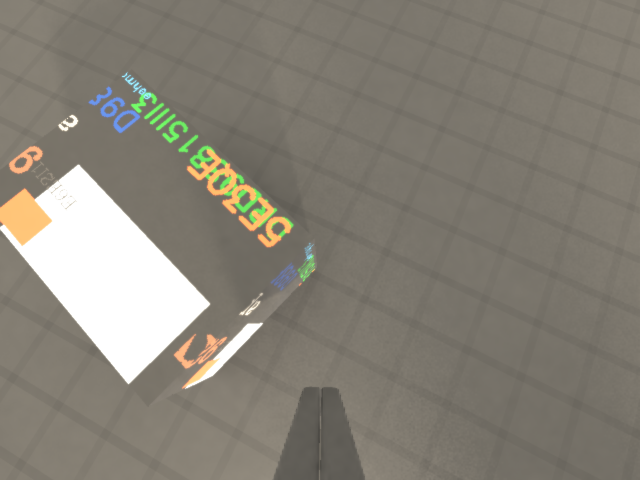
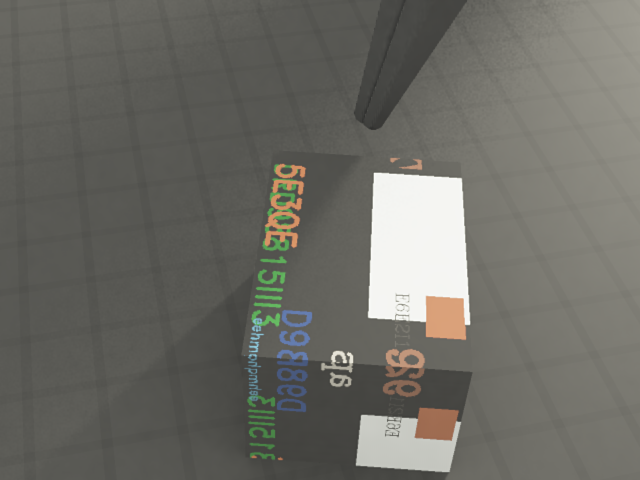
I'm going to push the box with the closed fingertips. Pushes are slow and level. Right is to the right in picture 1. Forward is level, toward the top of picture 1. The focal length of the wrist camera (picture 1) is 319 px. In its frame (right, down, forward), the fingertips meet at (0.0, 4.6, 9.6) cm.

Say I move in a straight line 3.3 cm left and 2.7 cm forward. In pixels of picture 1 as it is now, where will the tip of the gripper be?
(218, 302)

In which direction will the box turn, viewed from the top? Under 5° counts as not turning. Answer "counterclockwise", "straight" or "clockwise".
straight

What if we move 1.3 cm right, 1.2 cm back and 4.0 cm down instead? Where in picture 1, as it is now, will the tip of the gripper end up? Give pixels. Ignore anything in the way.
(353, 403)

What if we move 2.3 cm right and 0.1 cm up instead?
(397, 394)

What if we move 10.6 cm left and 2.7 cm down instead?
(47, 377)
